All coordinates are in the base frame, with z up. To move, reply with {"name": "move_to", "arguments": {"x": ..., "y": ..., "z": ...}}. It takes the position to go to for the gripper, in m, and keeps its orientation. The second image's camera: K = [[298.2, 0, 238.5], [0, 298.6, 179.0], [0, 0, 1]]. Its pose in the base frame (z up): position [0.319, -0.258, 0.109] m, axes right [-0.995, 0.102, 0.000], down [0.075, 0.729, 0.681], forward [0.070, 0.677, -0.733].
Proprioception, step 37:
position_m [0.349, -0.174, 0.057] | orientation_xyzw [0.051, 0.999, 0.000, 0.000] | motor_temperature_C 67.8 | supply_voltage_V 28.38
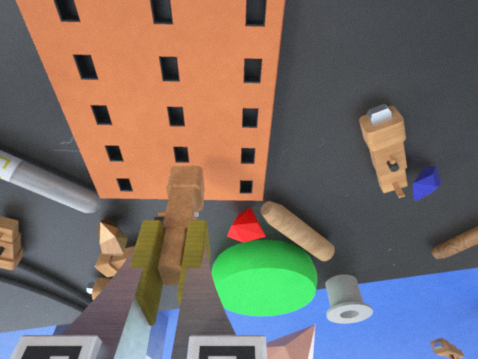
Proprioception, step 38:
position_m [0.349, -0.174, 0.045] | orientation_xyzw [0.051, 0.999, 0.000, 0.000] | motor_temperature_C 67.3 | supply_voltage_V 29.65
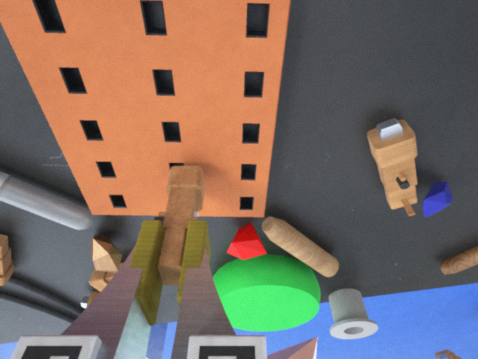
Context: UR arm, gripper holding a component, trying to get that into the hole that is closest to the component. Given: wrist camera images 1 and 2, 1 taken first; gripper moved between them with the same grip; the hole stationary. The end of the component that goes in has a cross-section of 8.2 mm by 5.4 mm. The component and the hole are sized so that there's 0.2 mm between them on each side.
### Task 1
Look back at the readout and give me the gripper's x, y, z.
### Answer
[0.349, -0.174, 0.045]
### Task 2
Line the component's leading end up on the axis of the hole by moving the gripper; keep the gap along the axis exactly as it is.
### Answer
{"name": "move_to", "arguments": {"x": 0.354, "y": -0.174, "z": 0.045}}
